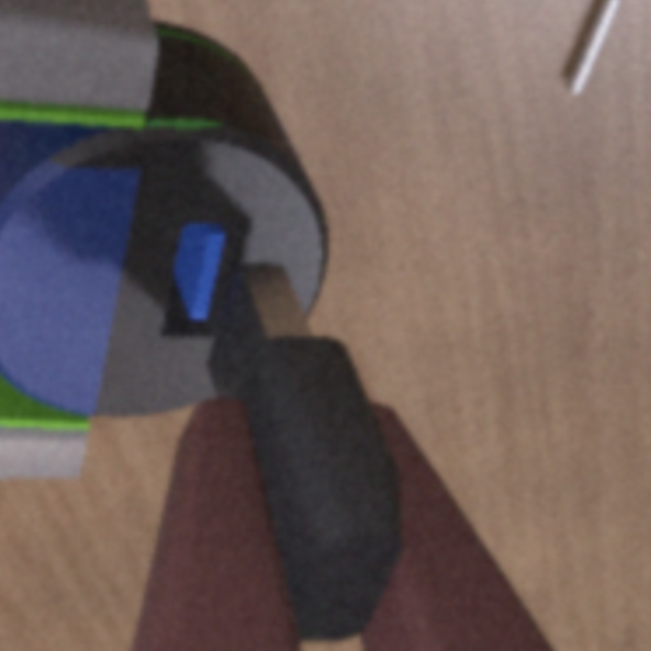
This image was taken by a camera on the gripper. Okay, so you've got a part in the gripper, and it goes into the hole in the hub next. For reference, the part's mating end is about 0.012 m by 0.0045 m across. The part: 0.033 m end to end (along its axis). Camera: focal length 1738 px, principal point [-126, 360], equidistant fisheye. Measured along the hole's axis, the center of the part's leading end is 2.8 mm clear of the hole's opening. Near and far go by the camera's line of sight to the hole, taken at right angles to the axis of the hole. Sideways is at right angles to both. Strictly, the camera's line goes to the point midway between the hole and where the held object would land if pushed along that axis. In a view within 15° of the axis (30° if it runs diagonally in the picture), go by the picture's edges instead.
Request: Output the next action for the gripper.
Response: Roll the part 2.7° counterclockwise, as seen from its back end. Move the part 2.6 mm left and 2.9 mm to the near side. Then slide it straight in.
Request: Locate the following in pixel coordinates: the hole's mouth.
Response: [200, 282]
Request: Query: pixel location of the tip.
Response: [244, 314]
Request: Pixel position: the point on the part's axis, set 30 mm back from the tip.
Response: [337, 564]
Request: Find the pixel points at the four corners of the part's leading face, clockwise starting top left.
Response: [236, 260], [284, 262], [251, 365], [204, 364]
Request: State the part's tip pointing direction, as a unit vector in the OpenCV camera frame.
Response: [-0.09, -0.66, 0.75]
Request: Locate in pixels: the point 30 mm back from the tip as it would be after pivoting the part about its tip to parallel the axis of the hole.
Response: [339, 560]
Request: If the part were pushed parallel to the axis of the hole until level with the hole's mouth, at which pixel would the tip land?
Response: [236, 294]
